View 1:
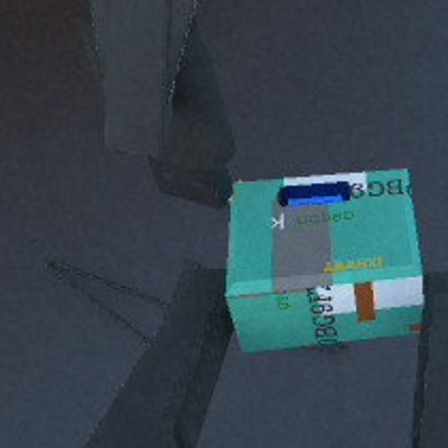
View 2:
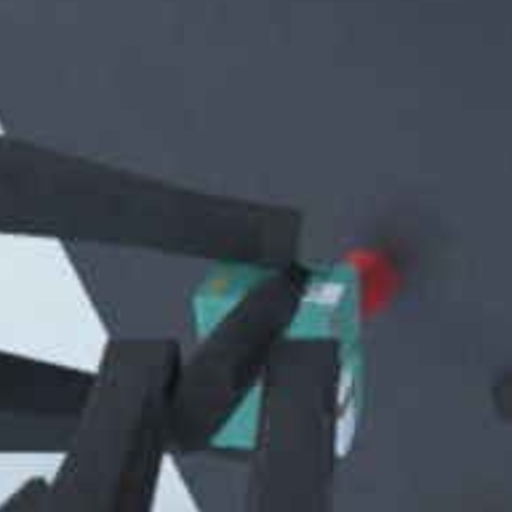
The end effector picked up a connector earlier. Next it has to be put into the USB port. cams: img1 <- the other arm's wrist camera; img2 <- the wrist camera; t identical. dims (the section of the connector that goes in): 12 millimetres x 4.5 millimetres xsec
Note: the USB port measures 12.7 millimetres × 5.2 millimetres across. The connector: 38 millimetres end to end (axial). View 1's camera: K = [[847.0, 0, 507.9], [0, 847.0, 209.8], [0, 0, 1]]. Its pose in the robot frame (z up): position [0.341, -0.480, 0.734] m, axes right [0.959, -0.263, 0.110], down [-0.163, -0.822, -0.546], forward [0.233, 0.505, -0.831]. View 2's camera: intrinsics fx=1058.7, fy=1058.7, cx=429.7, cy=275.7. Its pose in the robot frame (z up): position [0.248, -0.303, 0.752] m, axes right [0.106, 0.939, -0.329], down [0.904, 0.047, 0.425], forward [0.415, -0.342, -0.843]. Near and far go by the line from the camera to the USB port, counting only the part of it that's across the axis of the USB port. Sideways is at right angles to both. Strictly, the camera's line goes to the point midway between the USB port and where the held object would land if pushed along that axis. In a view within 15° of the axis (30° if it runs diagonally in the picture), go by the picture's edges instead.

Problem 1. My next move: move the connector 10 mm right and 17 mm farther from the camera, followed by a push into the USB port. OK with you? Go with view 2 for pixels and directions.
No. Tilt the connector's rear end 4° right, pivoting on its tip. Roll it 27° counterclockwise, as seen from its rear end. Then make that move, and push it straight in.
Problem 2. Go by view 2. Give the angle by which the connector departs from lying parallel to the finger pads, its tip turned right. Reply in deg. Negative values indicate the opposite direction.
14
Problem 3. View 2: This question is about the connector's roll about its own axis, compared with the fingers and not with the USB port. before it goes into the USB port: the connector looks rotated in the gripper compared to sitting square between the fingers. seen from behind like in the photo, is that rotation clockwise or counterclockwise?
clockwise
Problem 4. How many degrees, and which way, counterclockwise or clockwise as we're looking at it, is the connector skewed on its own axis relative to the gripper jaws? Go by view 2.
26 degrees clockwise
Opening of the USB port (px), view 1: x=314, y=193
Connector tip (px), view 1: x=197, y=192
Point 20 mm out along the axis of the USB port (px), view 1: x=301, y=109
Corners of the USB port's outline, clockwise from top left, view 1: x=279, y=186, x=349, y=180, x=350, y=200, x=279, y=206
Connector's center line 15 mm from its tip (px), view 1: x=176, y=132
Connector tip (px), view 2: x=289, y=291
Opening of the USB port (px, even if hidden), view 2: x=306, y=378
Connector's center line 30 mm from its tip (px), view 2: x=220, y=376
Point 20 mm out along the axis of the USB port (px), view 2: x=276, y=440
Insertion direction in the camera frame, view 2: [0.15, -0.43, 0.89]
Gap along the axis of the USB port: 4 mm
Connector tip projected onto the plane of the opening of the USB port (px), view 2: x=295, y=282
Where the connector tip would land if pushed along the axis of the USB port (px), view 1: x=201, y=207
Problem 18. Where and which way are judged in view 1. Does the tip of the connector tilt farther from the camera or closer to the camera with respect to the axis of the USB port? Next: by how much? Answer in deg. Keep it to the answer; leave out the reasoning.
Farther, 4°
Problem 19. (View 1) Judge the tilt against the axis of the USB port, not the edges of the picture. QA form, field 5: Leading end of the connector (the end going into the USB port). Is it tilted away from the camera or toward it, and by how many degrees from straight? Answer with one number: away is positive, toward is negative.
4°
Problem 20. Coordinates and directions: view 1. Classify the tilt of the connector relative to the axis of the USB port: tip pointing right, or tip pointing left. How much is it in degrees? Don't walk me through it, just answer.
Right, 1°
